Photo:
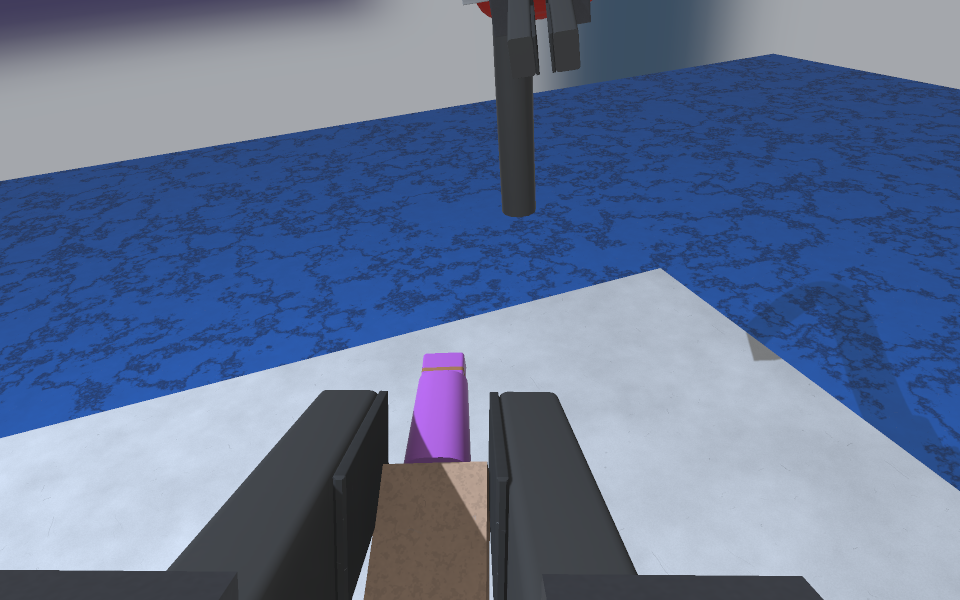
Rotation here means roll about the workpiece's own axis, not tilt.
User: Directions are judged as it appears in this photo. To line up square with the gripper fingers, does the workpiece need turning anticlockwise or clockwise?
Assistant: clockwise
